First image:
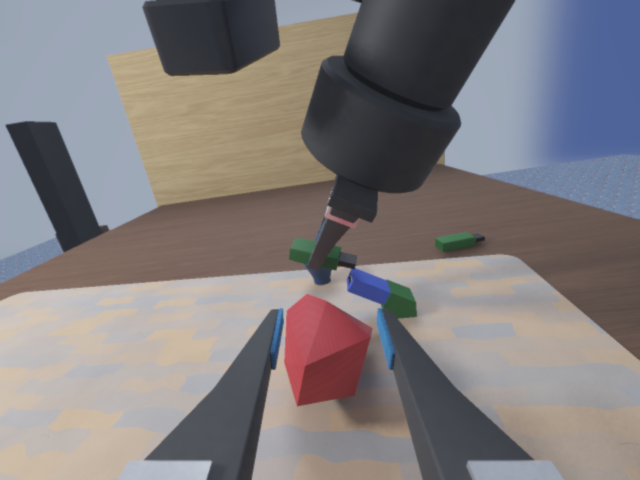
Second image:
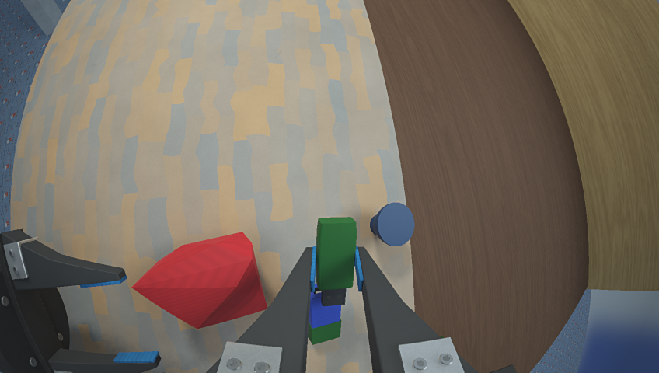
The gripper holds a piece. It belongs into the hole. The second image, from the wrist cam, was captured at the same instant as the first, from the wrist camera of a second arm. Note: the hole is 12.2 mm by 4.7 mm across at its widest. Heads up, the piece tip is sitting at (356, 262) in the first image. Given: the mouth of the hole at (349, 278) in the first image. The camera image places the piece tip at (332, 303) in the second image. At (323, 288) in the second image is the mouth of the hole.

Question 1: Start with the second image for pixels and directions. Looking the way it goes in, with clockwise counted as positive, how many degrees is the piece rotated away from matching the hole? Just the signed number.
+10.3

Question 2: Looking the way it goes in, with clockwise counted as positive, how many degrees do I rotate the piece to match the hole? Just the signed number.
-10.3

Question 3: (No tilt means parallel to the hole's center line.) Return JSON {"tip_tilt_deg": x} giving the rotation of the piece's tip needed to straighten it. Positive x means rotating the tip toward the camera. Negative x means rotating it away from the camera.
{"tip_tilt_deg": -13.6}

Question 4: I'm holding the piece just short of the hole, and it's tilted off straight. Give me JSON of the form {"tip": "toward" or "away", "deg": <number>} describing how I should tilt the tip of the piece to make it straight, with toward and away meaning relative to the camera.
{"tip": "away", "deg": 13.6}

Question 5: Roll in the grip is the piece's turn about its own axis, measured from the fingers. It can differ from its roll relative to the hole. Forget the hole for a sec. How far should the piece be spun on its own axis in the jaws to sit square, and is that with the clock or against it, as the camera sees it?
10.1 degrees with the clock

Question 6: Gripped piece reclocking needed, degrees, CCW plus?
-10.1°

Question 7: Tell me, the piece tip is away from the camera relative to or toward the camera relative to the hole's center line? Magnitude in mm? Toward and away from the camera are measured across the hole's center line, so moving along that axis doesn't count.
Toward, 12 mm

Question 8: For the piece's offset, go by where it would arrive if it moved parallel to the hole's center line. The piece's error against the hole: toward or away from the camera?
Toward

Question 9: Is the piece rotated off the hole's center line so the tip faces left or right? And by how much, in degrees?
Left, 1.3°
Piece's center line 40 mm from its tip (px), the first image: (300, 250)
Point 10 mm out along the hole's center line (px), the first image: (336, 273)
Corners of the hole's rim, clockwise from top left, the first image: (350, 272), (351, 280), (348, 285), (348, 277)
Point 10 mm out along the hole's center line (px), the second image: (323, 275)
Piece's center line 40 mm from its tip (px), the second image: (336, 232)
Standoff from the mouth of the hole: 1 mm
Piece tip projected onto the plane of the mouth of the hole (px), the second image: (332, 304)
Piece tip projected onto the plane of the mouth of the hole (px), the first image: (357, 262)

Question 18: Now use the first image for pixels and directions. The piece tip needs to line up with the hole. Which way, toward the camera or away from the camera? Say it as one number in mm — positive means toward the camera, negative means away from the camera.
-5
